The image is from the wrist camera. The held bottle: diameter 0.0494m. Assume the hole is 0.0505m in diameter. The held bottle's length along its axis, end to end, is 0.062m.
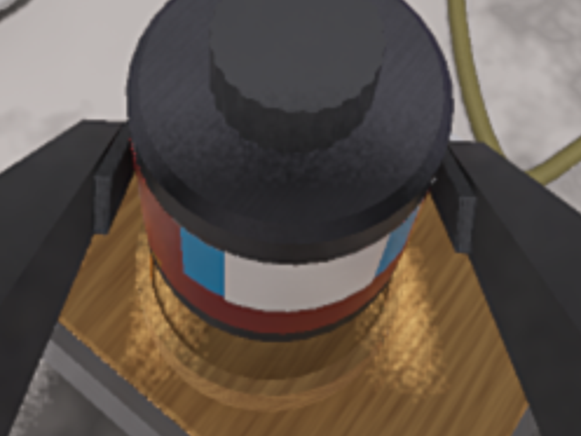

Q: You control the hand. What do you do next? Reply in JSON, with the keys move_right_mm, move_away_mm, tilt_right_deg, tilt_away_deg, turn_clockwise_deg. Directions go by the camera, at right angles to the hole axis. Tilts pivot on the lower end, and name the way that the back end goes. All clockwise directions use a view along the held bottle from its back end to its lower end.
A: {"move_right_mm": 0.0, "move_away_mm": 0.1, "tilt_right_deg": 0, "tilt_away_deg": 0, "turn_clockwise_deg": 0}

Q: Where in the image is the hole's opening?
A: (272, 252)

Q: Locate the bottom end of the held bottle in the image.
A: (276, 212)

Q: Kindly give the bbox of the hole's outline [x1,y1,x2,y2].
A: [150, 143, 392, 380]

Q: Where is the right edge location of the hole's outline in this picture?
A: (392, 265)

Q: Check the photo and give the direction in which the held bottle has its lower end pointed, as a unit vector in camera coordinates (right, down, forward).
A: [-0.08, 0.60, 0.80]

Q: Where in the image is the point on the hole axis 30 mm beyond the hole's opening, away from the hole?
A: (279, 191)

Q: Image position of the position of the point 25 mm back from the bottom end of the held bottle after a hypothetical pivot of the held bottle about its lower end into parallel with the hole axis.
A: (283, 152)

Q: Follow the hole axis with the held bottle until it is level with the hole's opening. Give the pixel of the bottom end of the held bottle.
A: (272, 252)
